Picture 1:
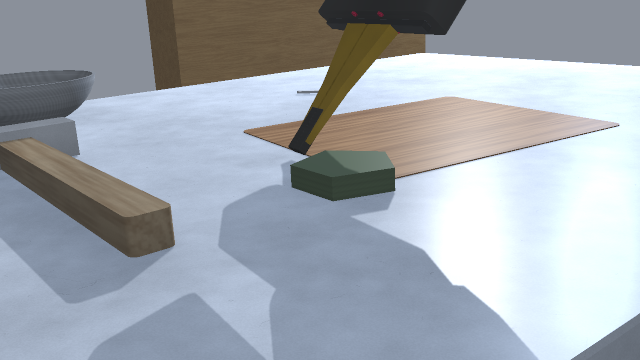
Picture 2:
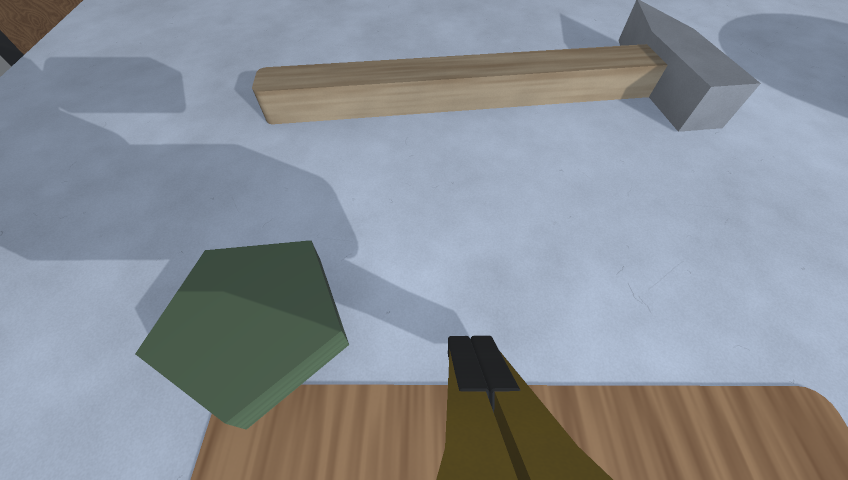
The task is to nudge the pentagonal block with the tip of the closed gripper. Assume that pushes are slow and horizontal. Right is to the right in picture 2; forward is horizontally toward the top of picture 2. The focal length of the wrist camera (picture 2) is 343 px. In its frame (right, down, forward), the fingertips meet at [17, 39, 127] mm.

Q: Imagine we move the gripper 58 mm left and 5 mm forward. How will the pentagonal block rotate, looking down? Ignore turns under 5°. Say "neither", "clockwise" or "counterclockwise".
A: neither

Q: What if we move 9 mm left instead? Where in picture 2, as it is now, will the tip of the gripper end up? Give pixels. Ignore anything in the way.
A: [446, 345]
